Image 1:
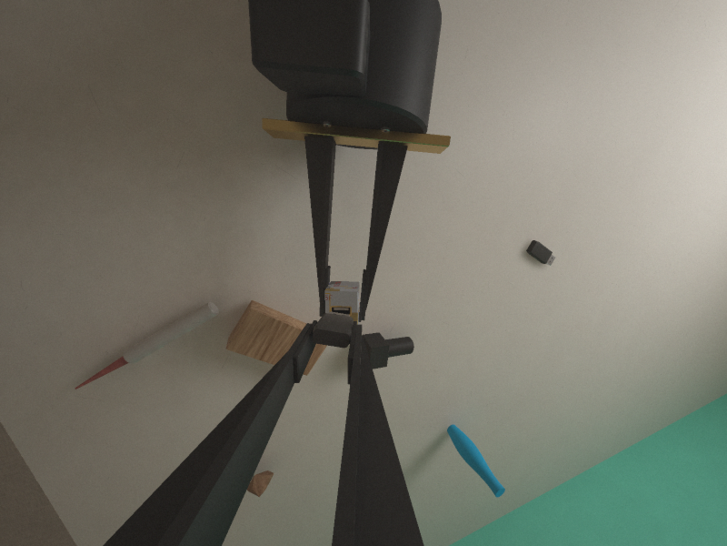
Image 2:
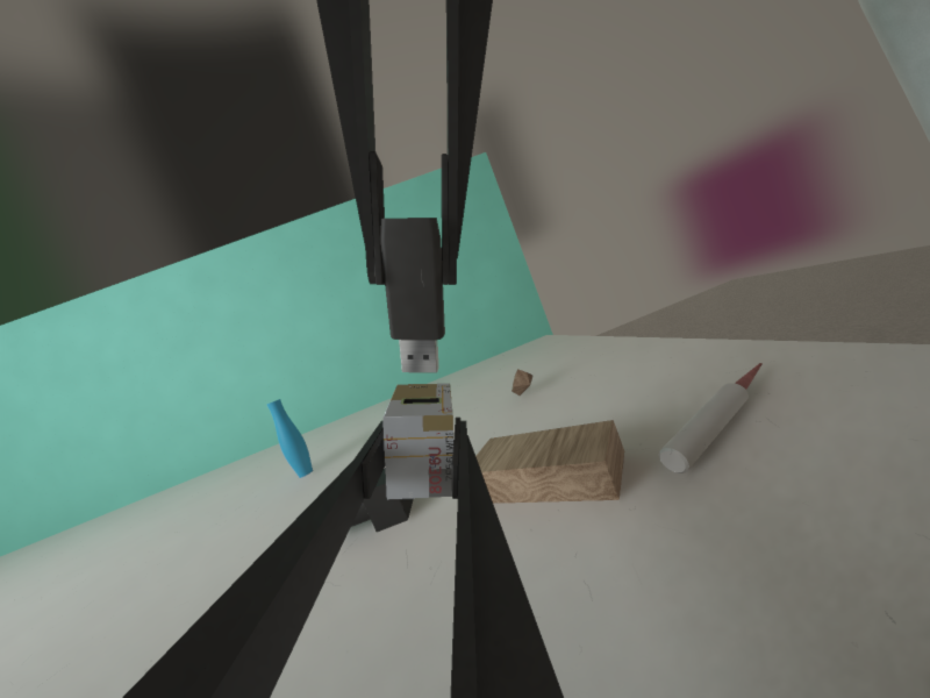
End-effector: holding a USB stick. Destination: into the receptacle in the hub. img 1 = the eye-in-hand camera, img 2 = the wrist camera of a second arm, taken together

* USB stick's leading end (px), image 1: (339, 316)
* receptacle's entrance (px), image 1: (341, 310)
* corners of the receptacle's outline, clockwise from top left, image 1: (331, 306), (350, 307), (350, 314), (331, 313)
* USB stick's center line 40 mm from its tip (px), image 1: (332, 333)
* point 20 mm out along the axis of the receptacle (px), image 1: (337, 322)
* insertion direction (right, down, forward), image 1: [0.02, -0.19, 0.98]
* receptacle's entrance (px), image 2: (421, 400)
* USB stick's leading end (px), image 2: (420, 370)
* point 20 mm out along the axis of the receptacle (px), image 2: (420, 344)
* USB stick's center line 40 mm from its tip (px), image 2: (411, 247)
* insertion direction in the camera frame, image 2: [0.00, 0.98, 0.20]
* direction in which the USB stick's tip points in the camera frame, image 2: [0.02, 0.93, 0.36]
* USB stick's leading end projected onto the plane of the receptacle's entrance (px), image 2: (421, 400)
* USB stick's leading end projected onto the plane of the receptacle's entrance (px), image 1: (341, 310)

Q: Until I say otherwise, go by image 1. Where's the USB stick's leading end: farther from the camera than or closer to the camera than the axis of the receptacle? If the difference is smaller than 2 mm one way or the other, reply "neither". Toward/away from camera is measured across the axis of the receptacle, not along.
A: neither

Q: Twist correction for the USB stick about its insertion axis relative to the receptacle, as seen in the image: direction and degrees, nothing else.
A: counterclockwise 8.5°

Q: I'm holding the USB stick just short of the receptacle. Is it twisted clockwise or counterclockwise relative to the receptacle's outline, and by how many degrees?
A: Clockwise, 8.5 degrees.

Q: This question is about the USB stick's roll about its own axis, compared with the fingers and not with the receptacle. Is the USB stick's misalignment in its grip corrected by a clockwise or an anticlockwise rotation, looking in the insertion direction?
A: Anticlockwise

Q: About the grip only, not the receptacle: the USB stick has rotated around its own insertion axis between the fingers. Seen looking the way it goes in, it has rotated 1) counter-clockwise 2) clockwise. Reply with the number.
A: 2

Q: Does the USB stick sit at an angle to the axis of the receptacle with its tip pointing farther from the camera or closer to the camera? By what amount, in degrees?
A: farther, 9.6°

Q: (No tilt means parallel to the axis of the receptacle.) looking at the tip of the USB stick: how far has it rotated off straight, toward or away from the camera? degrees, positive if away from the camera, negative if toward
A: +9.6°
